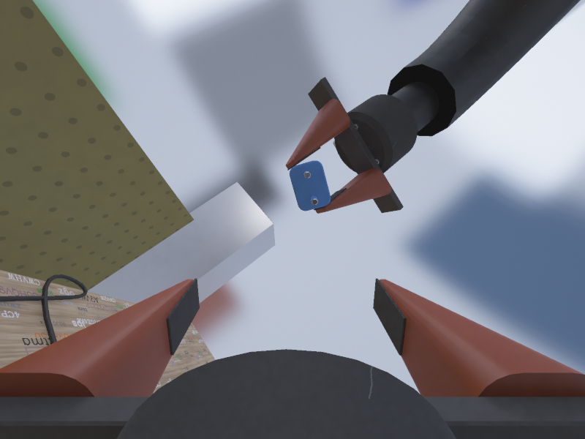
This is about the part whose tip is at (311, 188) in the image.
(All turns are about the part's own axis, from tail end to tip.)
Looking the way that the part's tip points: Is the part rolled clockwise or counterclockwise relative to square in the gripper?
counterclockwise
